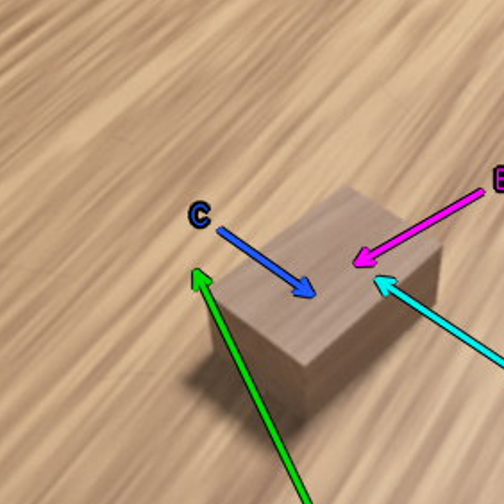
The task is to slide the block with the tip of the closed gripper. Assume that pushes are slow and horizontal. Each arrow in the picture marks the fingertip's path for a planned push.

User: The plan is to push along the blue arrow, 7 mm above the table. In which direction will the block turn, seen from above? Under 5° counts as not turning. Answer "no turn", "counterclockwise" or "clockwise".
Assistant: no turn
